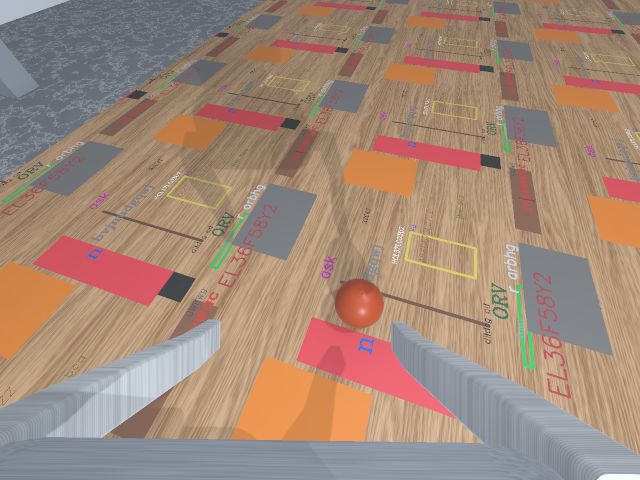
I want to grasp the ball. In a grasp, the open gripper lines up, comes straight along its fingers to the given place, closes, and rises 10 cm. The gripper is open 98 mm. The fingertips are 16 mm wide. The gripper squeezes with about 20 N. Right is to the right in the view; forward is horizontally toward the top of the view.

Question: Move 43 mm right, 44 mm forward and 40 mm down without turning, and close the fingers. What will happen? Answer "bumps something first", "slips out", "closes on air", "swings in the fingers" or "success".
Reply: success

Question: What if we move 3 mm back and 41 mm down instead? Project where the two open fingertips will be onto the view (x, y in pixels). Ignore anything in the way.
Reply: (237, 356) and (379, 357)

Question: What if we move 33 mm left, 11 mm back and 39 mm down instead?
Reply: (185, 367) and (331, 369)

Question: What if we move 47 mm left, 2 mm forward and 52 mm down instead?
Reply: (178, 352) and (311, 353)

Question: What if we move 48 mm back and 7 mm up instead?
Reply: (192, 438) and (410, 441)

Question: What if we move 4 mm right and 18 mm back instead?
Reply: (221, 368) and (404, 370)

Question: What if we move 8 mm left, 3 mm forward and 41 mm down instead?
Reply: (228, 347) and (367, 348)
